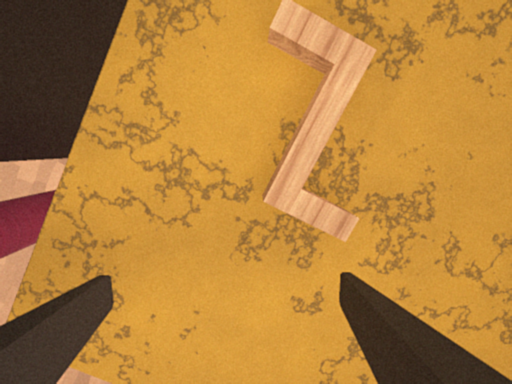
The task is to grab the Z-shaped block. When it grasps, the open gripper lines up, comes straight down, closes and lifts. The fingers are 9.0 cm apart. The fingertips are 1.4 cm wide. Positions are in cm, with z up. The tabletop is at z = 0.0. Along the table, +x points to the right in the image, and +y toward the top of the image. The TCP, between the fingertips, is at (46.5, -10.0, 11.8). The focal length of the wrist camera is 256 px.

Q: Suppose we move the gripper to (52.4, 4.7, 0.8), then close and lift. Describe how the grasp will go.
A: It slips out as the fingers close.
